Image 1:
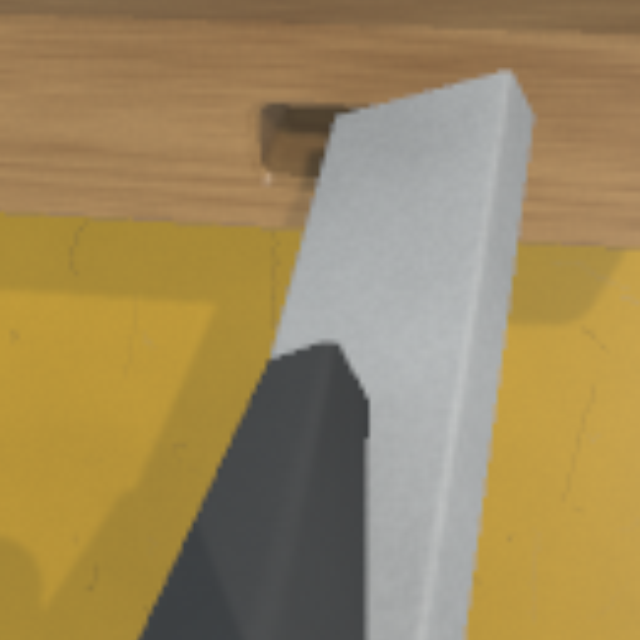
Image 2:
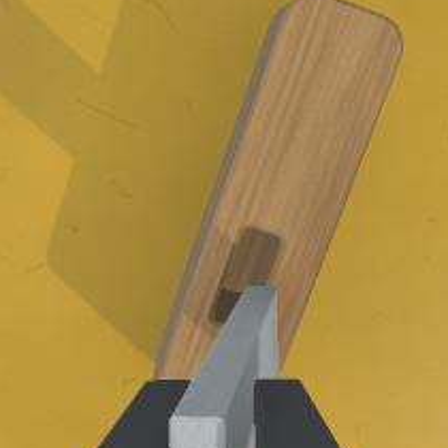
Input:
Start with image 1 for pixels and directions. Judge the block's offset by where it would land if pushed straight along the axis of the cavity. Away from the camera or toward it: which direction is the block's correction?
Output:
Away from the camera.
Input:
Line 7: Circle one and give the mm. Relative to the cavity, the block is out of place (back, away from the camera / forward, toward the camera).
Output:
Forward, toward the camera, 8.2 mm
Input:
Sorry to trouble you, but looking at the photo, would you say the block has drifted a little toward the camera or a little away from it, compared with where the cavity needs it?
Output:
toward
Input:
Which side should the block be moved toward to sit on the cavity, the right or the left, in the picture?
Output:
left
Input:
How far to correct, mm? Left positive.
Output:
5.9 mm
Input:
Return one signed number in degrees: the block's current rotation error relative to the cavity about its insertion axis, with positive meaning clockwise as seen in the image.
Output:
-21
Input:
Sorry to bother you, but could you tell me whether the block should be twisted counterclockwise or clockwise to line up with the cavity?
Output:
Clockwise
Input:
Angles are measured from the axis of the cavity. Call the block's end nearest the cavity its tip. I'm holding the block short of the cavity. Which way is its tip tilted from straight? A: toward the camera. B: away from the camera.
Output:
A
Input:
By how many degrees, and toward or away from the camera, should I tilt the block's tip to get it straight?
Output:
10 degrees, away from the camera.
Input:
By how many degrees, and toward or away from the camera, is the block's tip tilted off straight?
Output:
10 degrees, toward the camera.
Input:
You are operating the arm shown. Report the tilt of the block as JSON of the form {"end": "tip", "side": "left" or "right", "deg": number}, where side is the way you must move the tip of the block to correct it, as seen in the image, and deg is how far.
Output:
{"end": "tip", "side": "right", "deg": 4}
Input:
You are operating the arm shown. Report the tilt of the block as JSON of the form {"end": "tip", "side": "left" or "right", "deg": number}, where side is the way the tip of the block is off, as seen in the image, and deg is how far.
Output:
{"end": "tip", "side": "left", "deg": 4}
